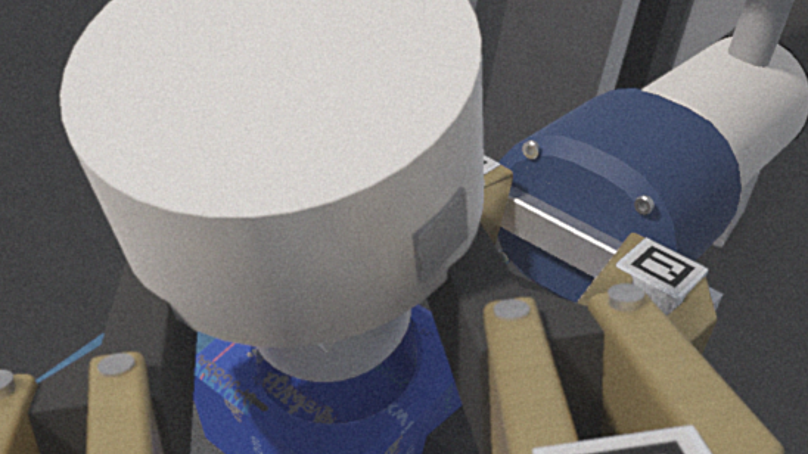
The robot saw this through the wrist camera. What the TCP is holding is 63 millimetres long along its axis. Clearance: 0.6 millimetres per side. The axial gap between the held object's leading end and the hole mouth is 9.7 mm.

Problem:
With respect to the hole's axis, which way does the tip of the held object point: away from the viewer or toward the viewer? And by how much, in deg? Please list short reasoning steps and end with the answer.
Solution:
Tip at [330, 315]
50 mm back along its center line: [284, 124]
If it were straight, that would be at [307, 108]
The difference has a component of 12.2 px toward the viewer
At about 4.38 px/mm, that's 12.2 / 4.38 = 2.8 mm
Its back end leans asin(2.8 / 50) = 3° that way, so its tip points away from the viewer
Final answer: away, 3°

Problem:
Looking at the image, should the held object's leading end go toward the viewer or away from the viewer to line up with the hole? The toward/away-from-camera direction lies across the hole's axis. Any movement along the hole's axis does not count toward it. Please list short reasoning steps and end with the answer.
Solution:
Tip at [330, 315], hole at [335, 351]
Gap along the axis ≈ 9.7 mm
Pushed straight in, it lands at [334, 346]
Its miss has a component of 4.9 px away from the viewer
Scale that way ≈ 4.16 px/mm
Offset = 4.9 / 4.16 = 1.2 mm
Final answer: toward

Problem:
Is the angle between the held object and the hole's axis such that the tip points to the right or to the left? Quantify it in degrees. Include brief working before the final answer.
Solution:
Tip at [330, 315]
50 mm back along its center line: [284, 124]
If it were straight, that would be at [307, 108]
The difference has a component of 23.8 px to the left
At about 6.74 px/mm, that's 23.8 / 6.74 = 3.5 mm
Its back end leans asin(3.5 / 50) = 4° that way, so its tip points to the right
Final answer: right, 4°

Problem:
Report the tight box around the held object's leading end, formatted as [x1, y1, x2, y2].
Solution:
[255, 254, 407, 381]

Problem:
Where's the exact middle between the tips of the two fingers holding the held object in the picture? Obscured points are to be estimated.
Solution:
[304, 252]

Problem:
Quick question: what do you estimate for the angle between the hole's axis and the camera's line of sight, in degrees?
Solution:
36°

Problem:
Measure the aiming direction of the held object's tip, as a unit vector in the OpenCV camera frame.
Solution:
[0.11, 0.61, 0.79]
